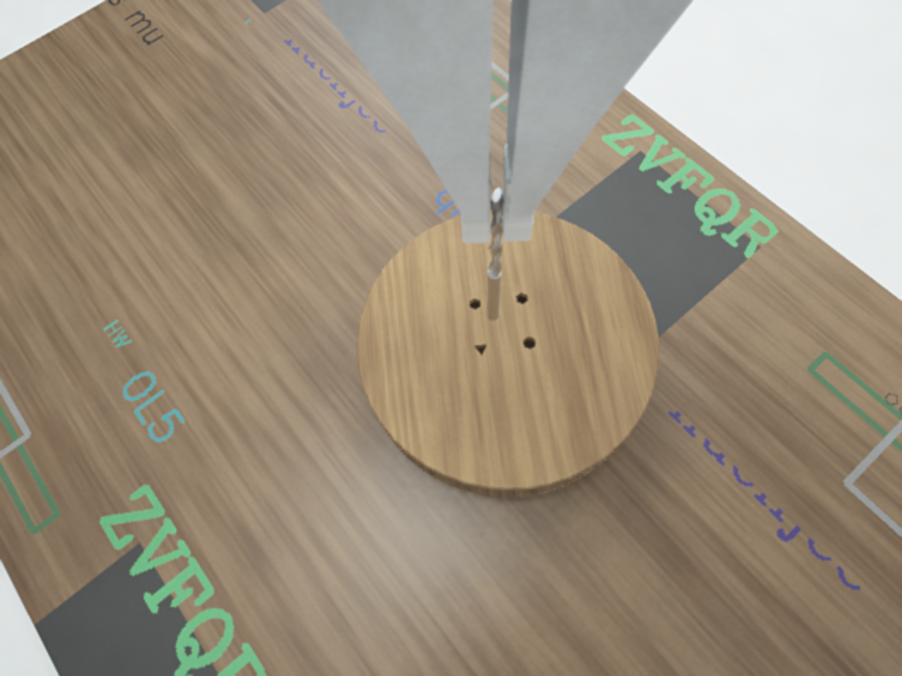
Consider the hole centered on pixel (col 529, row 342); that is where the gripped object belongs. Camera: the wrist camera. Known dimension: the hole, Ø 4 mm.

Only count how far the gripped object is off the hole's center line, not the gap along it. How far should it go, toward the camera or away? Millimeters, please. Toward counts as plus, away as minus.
+3.6 mm
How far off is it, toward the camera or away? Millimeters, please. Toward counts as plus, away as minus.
-3.6 mm
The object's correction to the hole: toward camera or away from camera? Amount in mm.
Toward camera, 3.6 mm.
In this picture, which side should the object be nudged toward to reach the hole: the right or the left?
It should be nudged toward the right.
